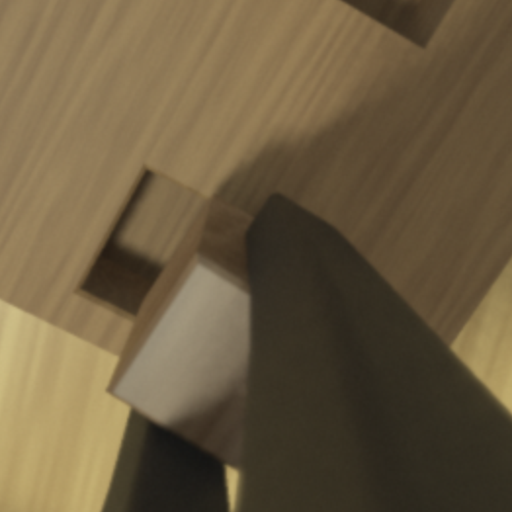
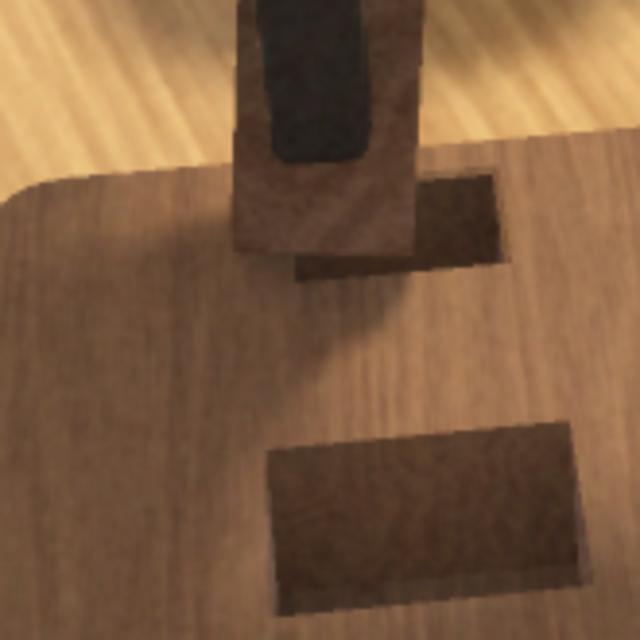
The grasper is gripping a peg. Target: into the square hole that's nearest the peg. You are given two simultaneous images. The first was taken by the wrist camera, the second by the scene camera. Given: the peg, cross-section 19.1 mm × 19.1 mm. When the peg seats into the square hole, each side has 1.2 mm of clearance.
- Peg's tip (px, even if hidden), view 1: (233, 280)
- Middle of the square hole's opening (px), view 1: (176, 264)
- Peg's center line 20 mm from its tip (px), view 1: (228, 329)
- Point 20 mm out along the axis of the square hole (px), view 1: (171, 322)
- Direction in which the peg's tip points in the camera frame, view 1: [0.04, -0.20, 0.98]
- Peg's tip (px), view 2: (324, 213)
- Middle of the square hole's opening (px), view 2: (399, 222)
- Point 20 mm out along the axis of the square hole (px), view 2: (387, 55)
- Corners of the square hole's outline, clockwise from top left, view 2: (297, 185), (492, 168), (504, 260), (301, 279)
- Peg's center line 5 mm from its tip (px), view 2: (325, 172)
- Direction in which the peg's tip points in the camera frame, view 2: [-0.08, 0.93, 0.37]
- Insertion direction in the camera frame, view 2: [0.03, 0.94, 0.34]
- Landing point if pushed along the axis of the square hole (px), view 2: (326, 242)
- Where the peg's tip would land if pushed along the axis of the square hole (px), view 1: (233, 271)

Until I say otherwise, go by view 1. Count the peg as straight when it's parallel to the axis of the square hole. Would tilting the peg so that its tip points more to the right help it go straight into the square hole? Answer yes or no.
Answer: no

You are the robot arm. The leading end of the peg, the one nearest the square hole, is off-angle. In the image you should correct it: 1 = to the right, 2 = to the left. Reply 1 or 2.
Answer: 2

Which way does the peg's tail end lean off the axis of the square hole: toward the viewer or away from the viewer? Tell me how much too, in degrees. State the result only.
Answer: 5 deg toward

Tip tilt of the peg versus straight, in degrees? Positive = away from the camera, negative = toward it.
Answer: +5°

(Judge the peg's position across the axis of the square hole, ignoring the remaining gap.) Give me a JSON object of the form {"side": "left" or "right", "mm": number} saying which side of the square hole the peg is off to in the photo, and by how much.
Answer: {"side": "right", "mm": 8.5}

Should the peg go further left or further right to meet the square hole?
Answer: left

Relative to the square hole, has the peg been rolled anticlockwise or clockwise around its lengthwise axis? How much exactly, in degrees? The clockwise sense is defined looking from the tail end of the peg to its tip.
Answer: 3 deg clockwise

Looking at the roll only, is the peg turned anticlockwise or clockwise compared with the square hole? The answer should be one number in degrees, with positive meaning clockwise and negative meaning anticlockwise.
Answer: 3

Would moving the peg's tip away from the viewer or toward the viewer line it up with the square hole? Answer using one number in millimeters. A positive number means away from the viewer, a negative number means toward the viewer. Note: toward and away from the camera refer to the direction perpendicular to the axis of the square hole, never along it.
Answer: -1.1

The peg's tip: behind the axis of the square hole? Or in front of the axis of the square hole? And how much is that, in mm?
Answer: 1.1 mm behind
